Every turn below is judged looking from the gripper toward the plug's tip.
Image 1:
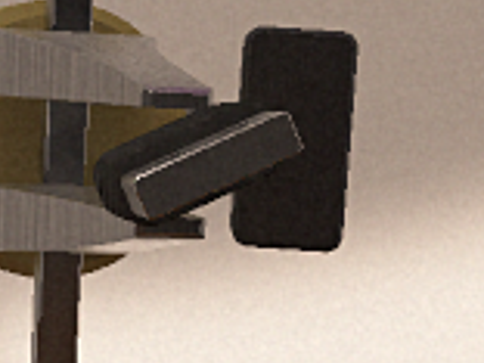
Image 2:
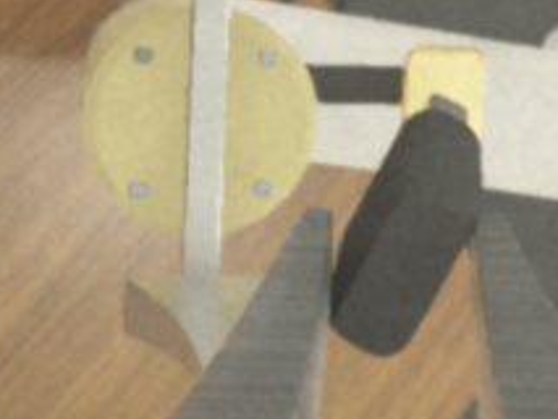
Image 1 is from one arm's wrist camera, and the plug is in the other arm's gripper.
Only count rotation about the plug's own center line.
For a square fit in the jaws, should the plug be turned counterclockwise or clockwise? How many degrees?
26 degrees counterclockwise

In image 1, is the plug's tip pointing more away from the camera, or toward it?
Toward
